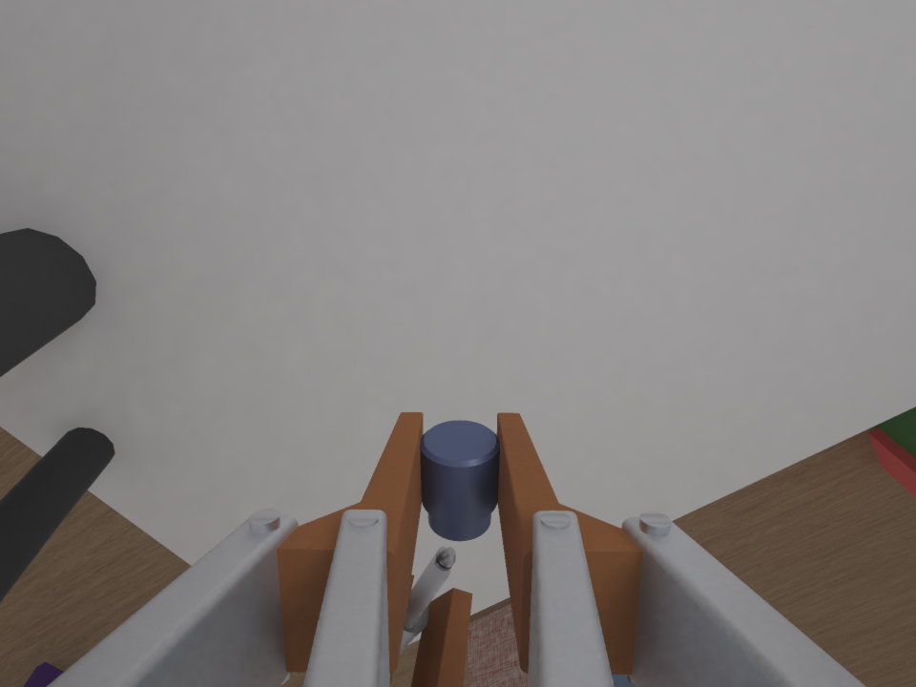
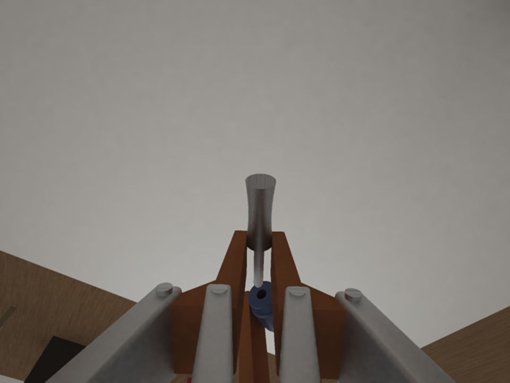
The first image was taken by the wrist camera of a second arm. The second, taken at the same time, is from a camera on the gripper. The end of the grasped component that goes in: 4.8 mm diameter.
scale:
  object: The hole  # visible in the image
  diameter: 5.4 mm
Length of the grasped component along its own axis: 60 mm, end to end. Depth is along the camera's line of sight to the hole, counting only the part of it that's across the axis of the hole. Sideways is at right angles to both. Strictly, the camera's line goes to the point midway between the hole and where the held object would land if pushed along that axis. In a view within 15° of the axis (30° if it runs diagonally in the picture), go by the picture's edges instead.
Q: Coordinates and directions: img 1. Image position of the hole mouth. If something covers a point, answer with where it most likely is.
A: [459, 519]

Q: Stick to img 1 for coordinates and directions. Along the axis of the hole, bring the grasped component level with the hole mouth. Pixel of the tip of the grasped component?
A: [451, 523]

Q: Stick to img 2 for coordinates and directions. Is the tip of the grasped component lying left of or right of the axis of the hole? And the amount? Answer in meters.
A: Right, 0.001 m

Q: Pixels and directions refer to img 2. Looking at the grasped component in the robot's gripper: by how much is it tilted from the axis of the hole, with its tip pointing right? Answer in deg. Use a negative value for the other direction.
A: -24.6

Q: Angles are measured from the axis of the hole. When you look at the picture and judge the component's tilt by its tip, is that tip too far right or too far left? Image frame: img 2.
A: The tip is too far left.

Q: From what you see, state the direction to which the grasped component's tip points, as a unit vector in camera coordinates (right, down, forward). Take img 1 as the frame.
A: [0.41, -0.78, -0.48]

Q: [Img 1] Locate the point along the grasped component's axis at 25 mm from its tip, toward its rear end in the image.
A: [414, 604]

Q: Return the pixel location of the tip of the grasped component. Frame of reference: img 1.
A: [451, 551]

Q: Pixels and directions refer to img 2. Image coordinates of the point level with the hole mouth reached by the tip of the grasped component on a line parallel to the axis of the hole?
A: [265, 295]

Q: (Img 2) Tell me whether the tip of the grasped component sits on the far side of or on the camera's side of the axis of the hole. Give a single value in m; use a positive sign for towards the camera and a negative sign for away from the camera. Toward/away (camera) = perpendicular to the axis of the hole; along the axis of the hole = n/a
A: 0.002

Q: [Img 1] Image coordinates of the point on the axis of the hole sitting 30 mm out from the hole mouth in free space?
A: [459, 604]

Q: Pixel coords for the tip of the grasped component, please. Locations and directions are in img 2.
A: [258, 286]

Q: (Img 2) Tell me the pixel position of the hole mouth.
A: [261, 294]

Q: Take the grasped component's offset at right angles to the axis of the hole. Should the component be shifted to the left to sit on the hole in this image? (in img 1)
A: No

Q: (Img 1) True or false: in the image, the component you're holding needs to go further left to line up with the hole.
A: False
